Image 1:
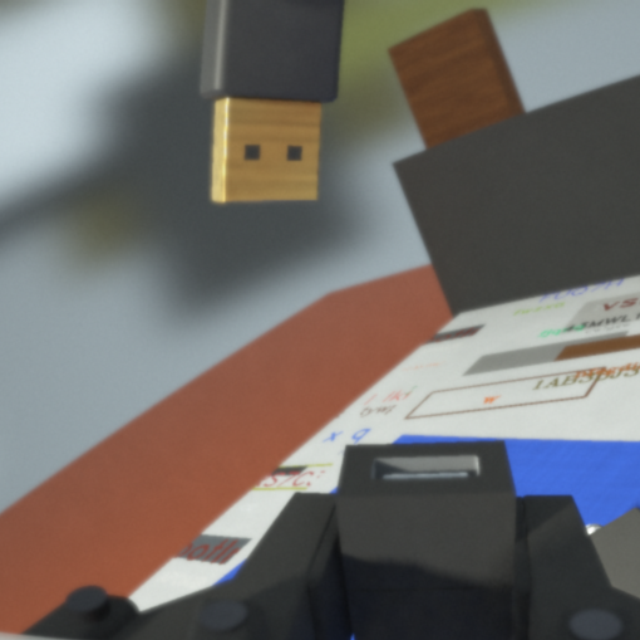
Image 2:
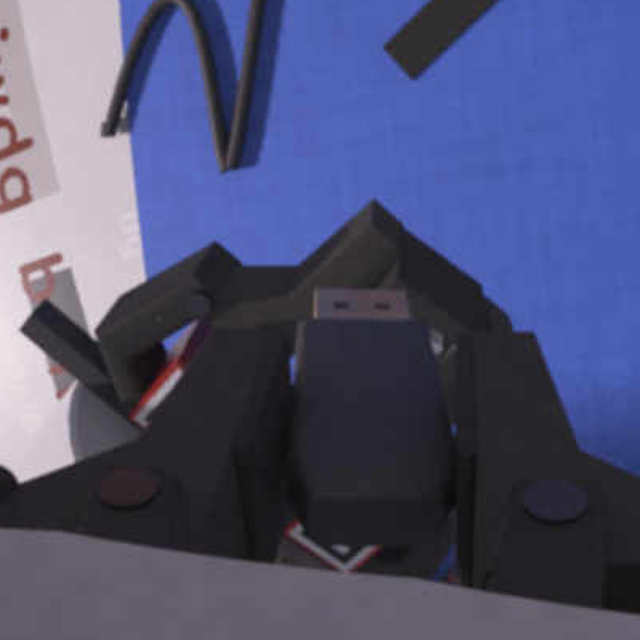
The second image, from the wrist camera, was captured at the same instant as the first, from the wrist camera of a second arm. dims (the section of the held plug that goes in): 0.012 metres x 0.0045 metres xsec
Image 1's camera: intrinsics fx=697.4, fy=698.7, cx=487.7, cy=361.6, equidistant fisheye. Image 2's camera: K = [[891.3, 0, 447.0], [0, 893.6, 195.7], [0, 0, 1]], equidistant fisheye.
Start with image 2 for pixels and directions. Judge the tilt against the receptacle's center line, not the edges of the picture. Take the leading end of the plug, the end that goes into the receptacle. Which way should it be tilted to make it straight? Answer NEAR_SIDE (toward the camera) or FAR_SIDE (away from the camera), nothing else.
NEAR_SIDE
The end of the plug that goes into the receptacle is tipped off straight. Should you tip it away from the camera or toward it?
toward
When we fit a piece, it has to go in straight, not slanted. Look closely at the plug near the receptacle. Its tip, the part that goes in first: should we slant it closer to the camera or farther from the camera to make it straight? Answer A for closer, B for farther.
A
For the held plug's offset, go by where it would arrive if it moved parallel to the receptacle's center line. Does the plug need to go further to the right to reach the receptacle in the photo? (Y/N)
Y
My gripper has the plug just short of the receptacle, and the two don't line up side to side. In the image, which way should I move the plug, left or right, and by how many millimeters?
Right, 9.7 mm
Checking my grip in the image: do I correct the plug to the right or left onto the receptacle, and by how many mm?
Right, 9.7 mm
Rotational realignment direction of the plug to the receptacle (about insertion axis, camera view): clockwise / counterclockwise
clockwise
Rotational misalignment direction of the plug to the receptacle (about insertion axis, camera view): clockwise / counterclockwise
counterclockwise
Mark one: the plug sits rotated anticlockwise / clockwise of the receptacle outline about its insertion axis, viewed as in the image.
anticlockwise
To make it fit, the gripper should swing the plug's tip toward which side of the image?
Right
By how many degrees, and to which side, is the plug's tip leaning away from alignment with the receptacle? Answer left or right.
6 degrees, left
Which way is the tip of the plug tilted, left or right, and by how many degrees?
Left, 6 degrees
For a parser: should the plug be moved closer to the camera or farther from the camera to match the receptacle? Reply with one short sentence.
It should be moved farther from the camera.
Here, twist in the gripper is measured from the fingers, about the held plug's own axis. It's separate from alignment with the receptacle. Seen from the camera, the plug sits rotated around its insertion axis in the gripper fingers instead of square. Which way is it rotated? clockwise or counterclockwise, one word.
clockwise
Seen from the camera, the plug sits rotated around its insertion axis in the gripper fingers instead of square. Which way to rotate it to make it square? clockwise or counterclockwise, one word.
counterclockwise
